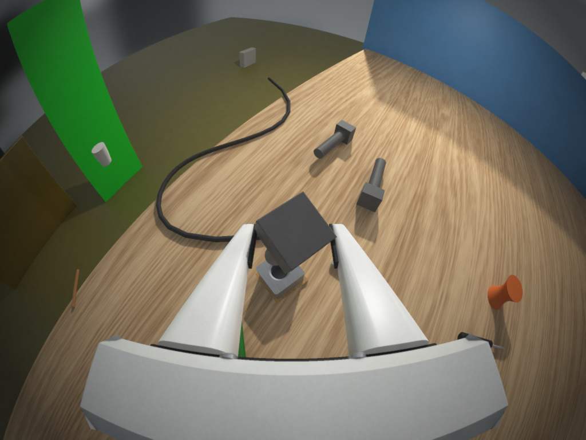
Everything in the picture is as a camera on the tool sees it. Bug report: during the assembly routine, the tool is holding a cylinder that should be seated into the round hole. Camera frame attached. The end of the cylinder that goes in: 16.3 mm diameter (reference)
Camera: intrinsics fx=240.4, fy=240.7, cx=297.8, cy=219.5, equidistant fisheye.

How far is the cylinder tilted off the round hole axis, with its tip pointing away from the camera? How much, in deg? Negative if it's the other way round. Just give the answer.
14
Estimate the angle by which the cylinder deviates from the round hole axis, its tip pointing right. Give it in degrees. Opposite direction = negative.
-9
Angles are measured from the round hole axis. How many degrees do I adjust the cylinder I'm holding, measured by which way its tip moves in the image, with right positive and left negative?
9°
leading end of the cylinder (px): (274, 255)
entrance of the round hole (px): (279, 270)
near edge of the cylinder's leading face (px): (276, 265)
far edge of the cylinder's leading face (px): (273, 245)
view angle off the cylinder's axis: 11°
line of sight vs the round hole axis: 17°
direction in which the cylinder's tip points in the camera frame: [-0.22, 0.28, 0.93]
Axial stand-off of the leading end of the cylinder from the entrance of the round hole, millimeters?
Hard to tell at this size: roughly 32 to 57 mm. A closer look would help.
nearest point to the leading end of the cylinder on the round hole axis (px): (276, 255)
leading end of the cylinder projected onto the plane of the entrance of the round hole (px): (278, 270)
